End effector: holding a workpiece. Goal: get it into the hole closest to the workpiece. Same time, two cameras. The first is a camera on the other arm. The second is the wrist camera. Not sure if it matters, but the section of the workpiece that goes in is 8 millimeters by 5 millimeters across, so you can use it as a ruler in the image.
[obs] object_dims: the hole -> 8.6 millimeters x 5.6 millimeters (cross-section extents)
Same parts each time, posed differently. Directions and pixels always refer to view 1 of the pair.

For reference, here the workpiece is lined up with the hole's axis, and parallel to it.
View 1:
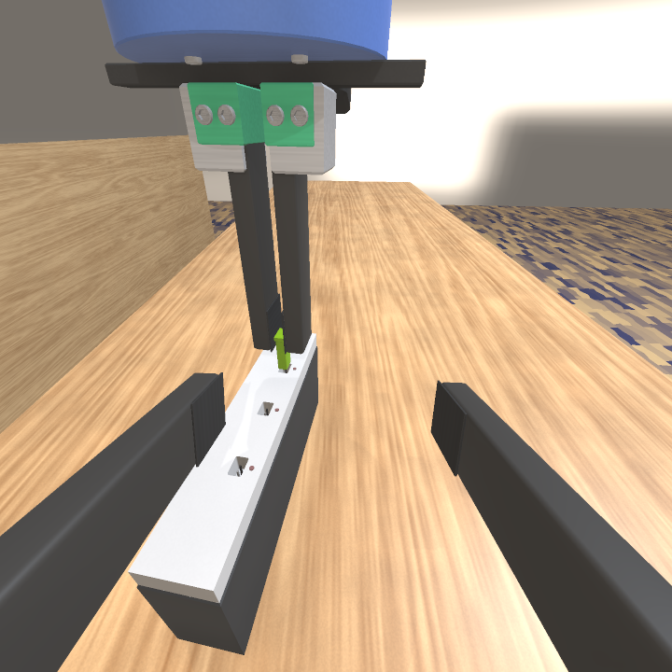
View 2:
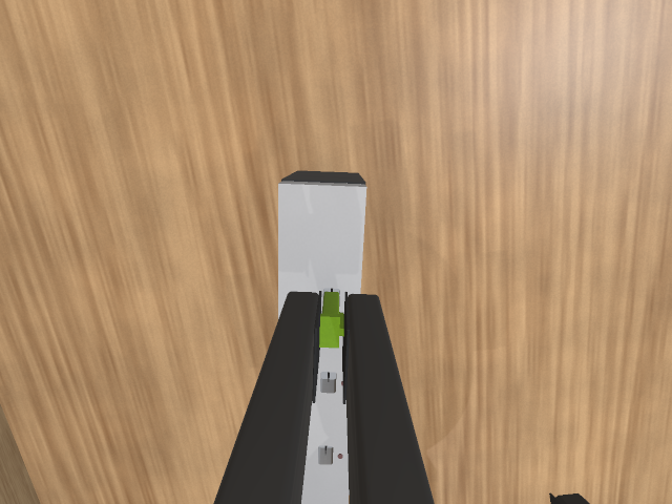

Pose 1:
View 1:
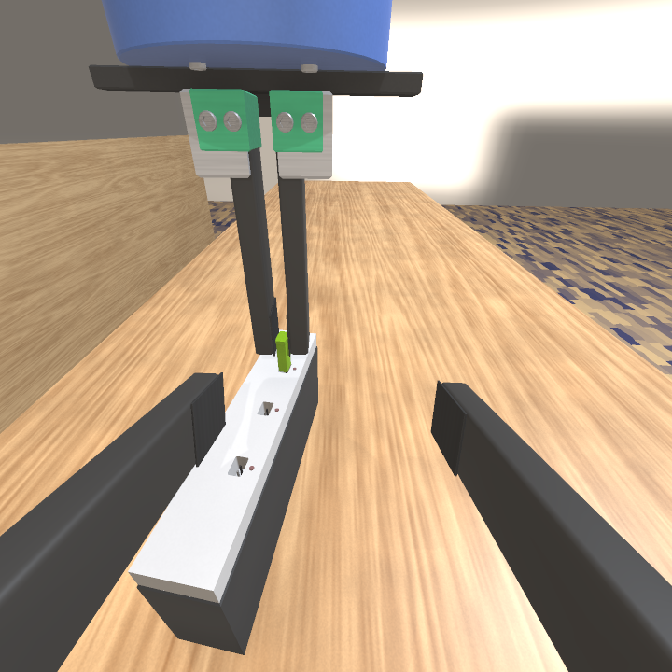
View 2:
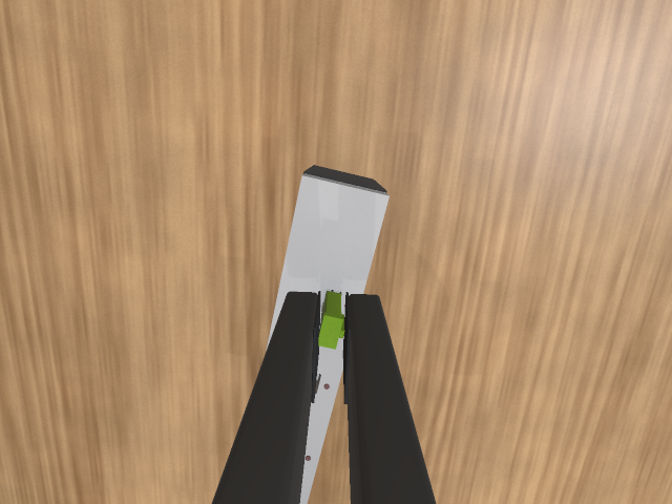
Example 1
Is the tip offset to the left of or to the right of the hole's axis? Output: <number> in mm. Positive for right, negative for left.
+0.1
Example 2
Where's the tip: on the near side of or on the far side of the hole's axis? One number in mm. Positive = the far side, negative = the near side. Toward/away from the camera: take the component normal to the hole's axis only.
-0.2
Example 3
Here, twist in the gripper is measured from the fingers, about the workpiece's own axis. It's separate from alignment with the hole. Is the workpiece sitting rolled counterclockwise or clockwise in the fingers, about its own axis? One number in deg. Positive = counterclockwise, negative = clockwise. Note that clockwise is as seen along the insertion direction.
-11
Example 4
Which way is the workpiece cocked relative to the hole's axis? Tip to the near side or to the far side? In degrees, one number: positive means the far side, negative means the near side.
0

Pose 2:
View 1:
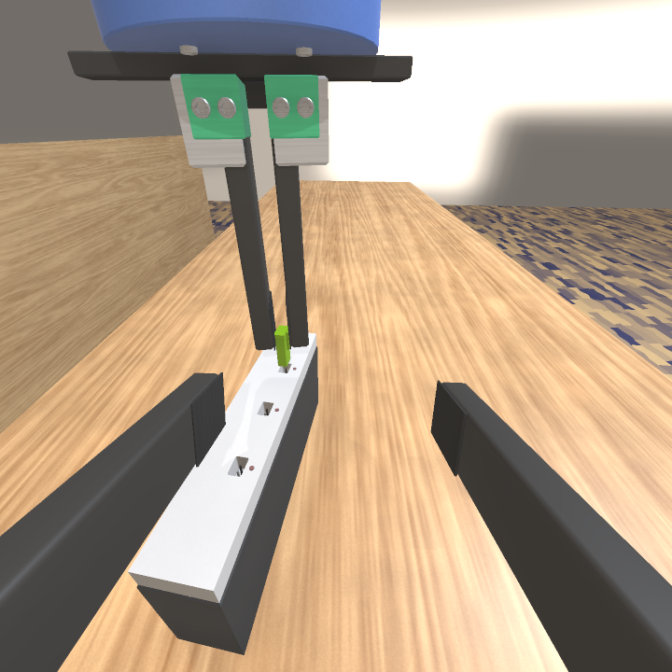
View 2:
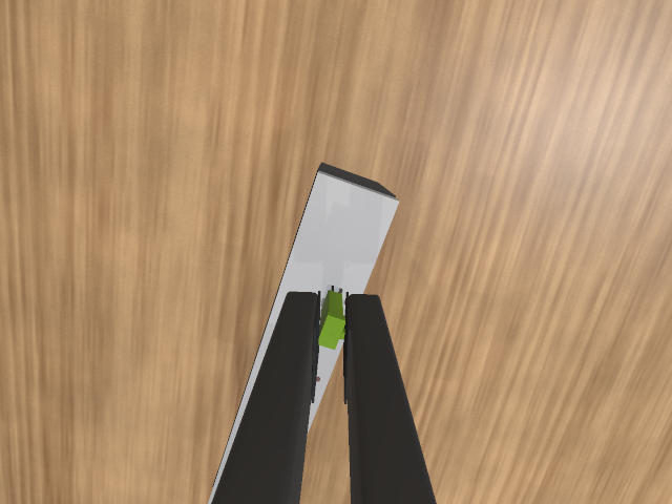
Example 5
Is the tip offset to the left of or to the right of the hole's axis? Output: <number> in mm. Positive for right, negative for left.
0.0
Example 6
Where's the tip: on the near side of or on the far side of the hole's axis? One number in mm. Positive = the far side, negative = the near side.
0.0
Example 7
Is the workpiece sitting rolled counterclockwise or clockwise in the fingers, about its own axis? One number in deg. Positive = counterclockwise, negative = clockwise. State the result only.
-17
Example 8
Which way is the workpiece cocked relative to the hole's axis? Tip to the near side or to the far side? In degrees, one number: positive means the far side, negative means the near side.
0

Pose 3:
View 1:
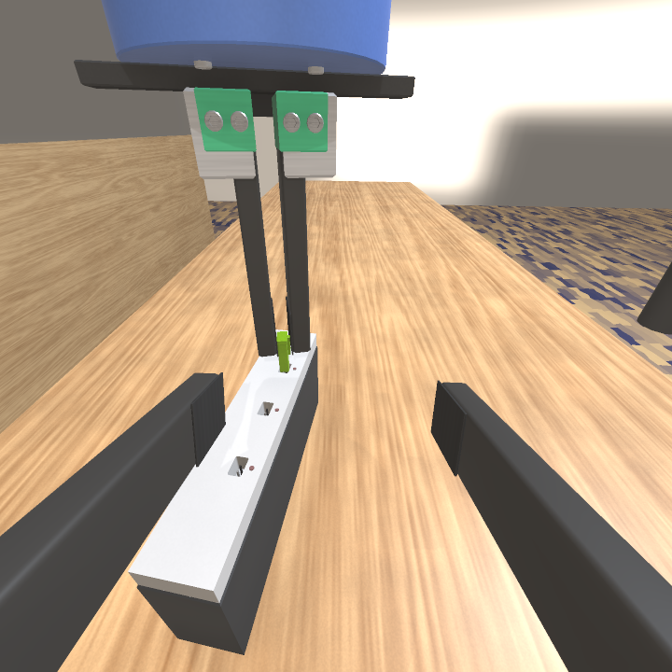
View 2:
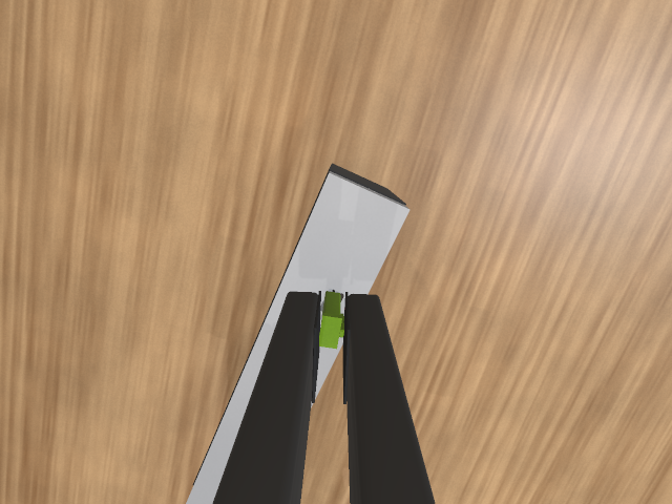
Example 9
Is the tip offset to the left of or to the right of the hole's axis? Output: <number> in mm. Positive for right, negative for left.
-0.1
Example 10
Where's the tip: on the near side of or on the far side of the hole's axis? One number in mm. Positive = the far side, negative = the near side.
-0.1
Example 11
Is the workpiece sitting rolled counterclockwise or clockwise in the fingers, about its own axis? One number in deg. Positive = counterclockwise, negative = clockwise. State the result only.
-7
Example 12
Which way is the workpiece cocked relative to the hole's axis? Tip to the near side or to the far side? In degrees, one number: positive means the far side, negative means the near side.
0

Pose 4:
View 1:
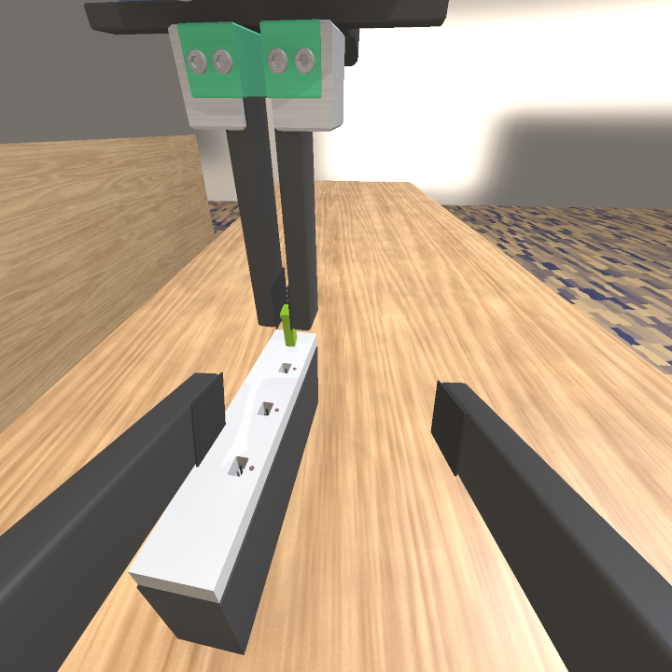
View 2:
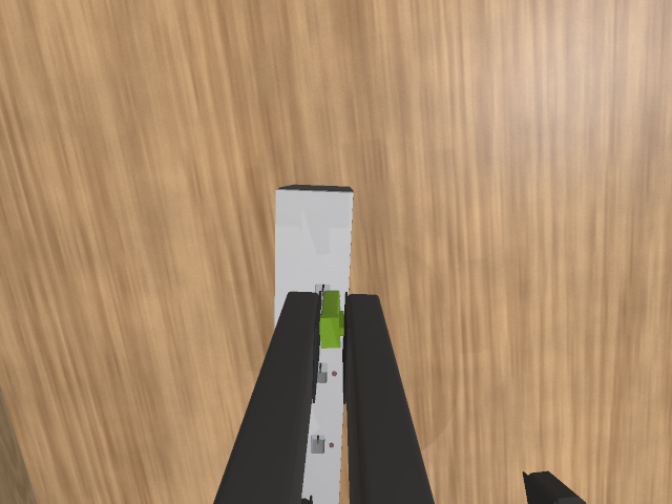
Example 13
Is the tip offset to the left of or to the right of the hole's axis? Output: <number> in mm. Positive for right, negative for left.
+4.7
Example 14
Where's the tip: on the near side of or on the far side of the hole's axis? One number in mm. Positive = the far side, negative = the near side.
+1.8
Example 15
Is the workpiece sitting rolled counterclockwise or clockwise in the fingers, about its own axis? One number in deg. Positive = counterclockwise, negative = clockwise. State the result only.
+6
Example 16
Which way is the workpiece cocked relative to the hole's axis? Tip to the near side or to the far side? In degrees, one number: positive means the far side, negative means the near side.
+5
